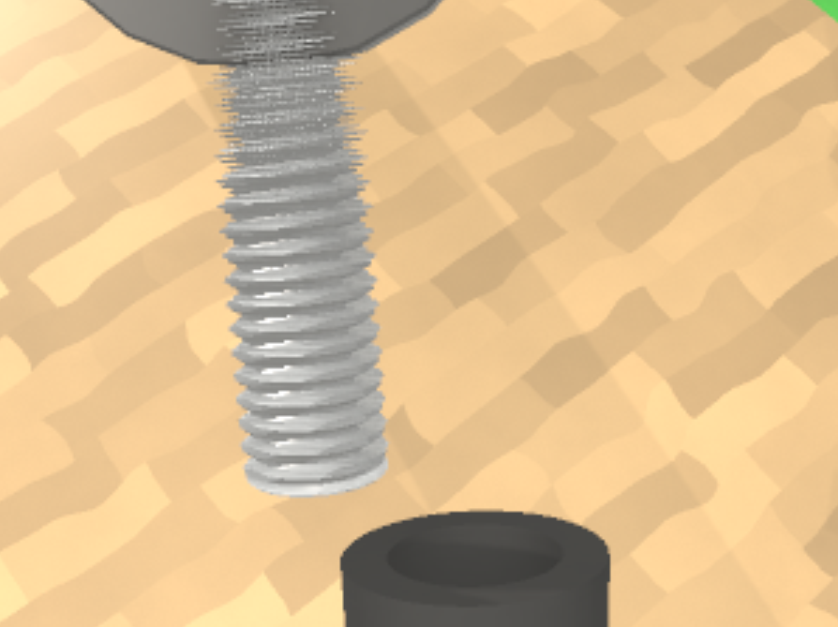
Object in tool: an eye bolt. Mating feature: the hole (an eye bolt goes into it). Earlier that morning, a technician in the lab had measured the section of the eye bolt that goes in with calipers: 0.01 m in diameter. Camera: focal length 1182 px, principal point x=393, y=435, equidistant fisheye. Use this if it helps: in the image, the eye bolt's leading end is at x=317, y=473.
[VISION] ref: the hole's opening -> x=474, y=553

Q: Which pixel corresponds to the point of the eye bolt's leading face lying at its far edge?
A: x=320, y=452
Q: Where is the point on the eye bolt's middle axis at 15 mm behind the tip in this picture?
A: x=298, y=253
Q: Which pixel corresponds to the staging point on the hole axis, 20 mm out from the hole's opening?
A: x=462, y=202
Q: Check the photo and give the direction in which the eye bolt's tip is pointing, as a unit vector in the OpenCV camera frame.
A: [0.06, 0.95, 0.30]
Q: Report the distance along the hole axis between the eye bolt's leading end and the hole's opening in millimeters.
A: 2 mm
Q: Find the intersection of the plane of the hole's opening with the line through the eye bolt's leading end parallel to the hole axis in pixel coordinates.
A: x=319, y=495
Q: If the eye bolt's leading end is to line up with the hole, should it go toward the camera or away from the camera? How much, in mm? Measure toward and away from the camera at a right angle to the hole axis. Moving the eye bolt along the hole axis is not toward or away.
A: Toward, 13 mm
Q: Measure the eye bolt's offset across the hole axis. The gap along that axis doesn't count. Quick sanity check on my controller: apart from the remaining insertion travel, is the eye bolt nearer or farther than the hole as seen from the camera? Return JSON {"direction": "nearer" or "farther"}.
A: {"direction": "farther"}
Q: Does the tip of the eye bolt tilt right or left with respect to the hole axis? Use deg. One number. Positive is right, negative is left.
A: +1
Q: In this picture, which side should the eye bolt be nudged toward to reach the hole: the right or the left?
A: It should be nudged toward the right.
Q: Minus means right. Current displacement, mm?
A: 10 mm
